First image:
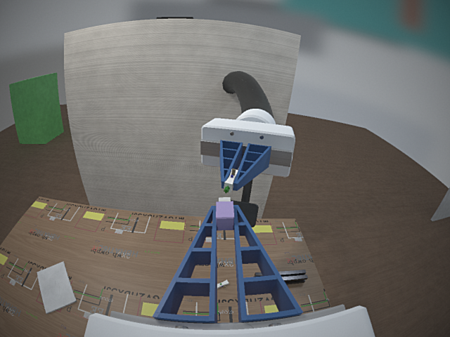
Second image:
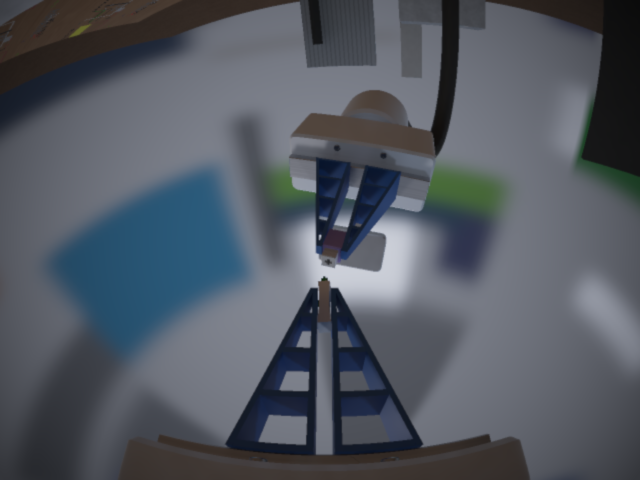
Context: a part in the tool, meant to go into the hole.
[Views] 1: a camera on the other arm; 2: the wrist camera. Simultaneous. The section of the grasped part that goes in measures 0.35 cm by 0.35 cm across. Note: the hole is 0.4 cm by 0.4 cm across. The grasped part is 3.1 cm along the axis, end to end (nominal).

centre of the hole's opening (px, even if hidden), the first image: [224, 201]
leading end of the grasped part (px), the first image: [225, 191]
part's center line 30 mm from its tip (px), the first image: [234, 174]
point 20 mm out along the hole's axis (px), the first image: [224, 187]
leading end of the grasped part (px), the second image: [324, 278]
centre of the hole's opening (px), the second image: [328, 262]
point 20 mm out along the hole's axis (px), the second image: [317, 287]
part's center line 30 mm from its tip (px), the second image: [324, 325]
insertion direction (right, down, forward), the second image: [0.27, -0.57, 0.77]
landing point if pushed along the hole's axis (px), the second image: [330, 264]
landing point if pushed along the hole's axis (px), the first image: [226, 200]
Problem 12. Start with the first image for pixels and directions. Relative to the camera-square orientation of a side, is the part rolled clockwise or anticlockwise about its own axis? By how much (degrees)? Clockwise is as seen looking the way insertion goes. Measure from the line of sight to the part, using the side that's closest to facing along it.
Hard to tell from this view: somewhere between 55 deg clockwise and 2 deg anticlockwise. A closer look or another angle would help.
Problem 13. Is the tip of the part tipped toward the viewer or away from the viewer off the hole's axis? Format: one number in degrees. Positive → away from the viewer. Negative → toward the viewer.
-1
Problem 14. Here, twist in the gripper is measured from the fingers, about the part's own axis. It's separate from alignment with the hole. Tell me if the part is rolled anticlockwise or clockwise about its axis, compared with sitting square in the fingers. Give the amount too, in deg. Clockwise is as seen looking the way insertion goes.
Hard to tell from this view: somewhere between 26 deg clockwise and 22 deg anticlockwise. I'd look again from closer, or from another side.
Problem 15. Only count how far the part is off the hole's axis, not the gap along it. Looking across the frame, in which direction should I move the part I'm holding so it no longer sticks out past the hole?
To the left.
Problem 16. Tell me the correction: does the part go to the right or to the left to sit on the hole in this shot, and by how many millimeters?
To the left, 1.2 millimeters
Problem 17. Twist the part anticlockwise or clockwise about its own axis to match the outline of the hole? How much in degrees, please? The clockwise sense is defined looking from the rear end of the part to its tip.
Can't tell exactly from this view: somewhere between 47 deg clockwise and 1 deg anticlockwise. I'd look again from closer, or from another side.
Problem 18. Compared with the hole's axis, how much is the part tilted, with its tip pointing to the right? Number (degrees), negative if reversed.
-15
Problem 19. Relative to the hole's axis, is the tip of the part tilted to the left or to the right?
left
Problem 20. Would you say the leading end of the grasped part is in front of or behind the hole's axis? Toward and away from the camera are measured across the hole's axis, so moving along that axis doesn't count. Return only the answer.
in front
